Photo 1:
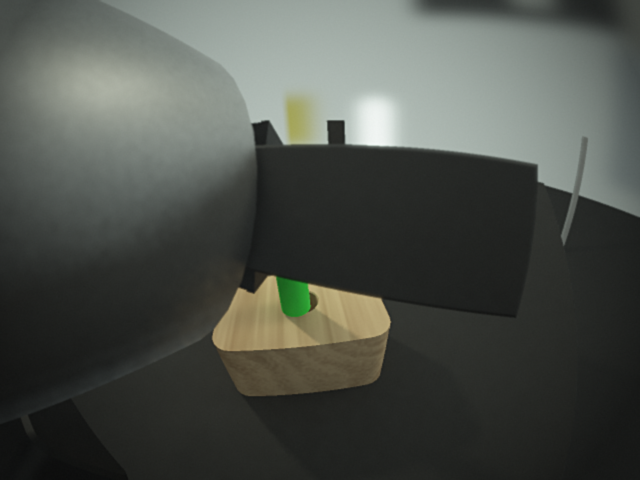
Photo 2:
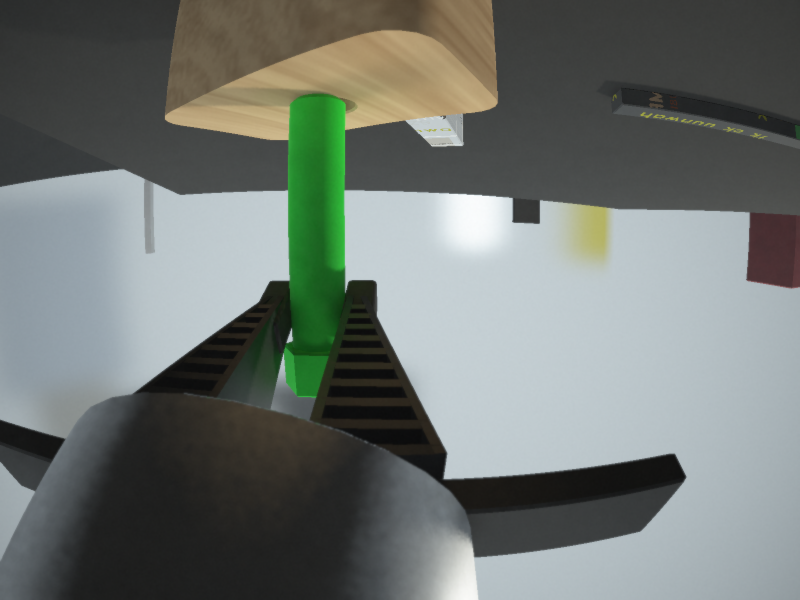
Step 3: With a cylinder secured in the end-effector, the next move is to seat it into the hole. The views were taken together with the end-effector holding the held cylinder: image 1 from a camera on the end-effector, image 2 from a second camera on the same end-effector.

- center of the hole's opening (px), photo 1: (301, 301)
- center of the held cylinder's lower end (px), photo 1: (296, 308)
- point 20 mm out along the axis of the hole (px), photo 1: (297, 270)
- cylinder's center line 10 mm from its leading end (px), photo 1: (293, 293)
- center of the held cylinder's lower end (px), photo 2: (317, 100)
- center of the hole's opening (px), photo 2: (323, 107)
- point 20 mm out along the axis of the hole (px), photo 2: (322, 176)
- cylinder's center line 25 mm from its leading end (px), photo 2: (316, 193)
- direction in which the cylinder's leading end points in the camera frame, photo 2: [0.00, -0.99, -0.17]
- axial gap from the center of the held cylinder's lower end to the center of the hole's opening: 0.2 mm
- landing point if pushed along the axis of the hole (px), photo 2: (317, 100)
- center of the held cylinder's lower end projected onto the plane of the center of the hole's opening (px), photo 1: (296, 309)

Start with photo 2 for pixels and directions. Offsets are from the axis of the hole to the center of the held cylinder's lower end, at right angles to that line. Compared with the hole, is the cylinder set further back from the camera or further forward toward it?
Further forward

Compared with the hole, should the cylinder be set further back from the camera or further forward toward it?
Further back

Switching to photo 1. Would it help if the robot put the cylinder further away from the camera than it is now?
Yes

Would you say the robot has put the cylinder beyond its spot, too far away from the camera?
No
